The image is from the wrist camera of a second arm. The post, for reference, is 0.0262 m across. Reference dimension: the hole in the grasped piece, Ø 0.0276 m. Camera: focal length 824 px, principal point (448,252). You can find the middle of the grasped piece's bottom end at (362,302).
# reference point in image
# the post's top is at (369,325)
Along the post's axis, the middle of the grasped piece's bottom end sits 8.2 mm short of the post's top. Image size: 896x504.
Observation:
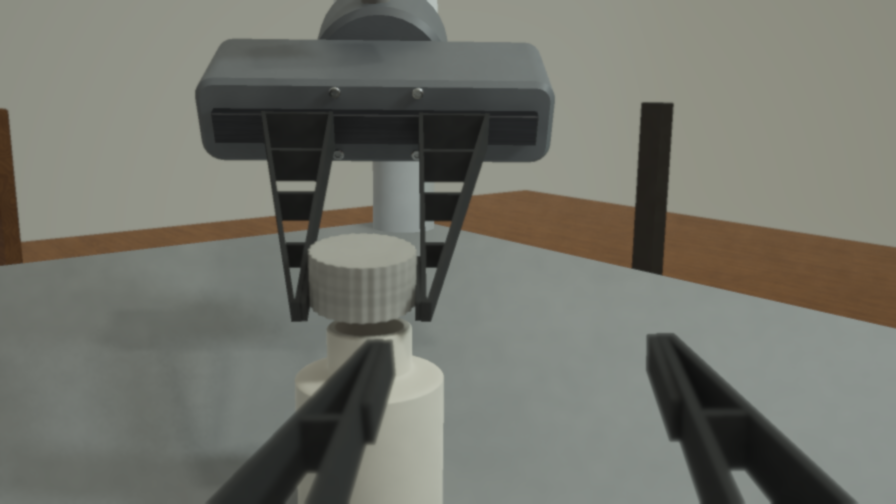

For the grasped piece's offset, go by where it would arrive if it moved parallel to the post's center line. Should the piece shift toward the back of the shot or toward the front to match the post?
Toward the back

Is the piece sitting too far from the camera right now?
No

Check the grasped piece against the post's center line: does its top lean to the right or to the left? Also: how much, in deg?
0°

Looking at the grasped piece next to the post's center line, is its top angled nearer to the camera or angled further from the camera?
Nearer

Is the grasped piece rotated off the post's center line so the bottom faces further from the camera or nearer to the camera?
Further

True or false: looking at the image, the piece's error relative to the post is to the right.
False
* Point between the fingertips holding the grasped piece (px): (361,312)
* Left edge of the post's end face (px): (328,326)
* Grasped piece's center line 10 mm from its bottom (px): (362,271)
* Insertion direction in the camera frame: [-0.01, 0.98, 0.20]
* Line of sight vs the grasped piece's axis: 67°
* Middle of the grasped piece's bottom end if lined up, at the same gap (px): (369,300)
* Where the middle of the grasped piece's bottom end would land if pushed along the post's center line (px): (363,328)
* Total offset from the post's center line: 2.9 mm
